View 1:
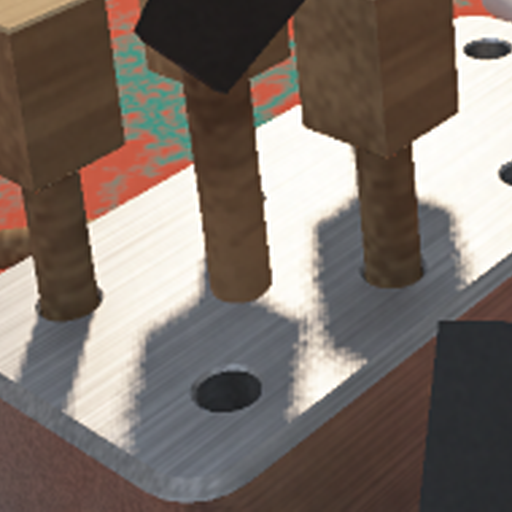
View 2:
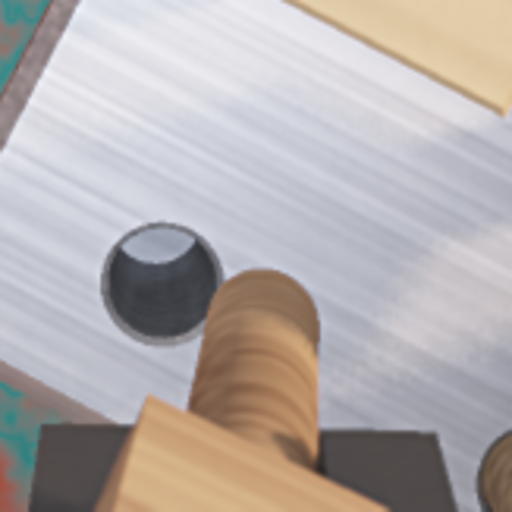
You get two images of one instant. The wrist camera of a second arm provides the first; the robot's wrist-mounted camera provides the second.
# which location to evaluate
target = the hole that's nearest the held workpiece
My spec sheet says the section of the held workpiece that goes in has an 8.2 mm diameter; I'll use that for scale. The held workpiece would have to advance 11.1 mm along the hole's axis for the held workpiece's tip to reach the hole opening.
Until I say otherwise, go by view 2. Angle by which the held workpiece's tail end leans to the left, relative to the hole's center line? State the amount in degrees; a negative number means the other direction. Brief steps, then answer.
Tip at [263, 324]
30 mm back along its center line: [248, 446]
If it were straight, that would be at [297, 432]
The difference has a component of 48.6 px to the left
At about 16.91 px/mm, that's 48.6 / 16.91 = 2.9 mm
Its tail end leans asin(2.9 / 30) = 6° that way, so its tip points to the right
Answer: 6

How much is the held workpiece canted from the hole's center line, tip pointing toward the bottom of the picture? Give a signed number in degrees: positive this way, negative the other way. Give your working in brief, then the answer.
Tip at [263, 324]
30 mm back along its center line: [248, 446]
If it were straight, that would be at [297, 432]
The difference has a component of 16.3 px toward the bottom of the picture
At about 17.01 px/mm, that's 16.3 / 17.01 = 1.0 mm
Its tail end leans asin(1.0 / 30) = 2° that way, so its tip points toward the top of the picture
Answer: -2

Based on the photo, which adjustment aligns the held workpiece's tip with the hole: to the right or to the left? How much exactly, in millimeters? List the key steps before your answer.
Tip at [263, 324], hole at [162, 284]
Gap along the axis ≈ 11.1 mm
Pushed straight in, it lands at [253, 293]
Its miss has a component of 90.9 px to the right
Scale that way ≈ 12.85 px/mm
Offset = 90.9 / 12.85 = 7.1 mm
Answer: left, 7.1 mm
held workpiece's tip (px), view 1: [241, 282]
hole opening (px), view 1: [228, 387]
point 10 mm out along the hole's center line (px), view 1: [219, 321]
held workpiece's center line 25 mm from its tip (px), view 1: [221, 120]
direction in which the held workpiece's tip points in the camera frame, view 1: [0.07, 0.91, 0.41]
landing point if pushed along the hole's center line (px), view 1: [249, 354]

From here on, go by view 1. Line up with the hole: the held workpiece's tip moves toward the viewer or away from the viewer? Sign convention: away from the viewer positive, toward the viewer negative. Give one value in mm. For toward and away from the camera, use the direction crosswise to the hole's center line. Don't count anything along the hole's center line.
-6.3

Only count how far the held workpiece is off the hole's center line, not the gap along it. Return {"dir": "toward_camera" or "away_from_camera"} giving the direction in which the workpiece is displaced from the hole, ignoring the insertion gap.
{"dir": "away_from_camera"}
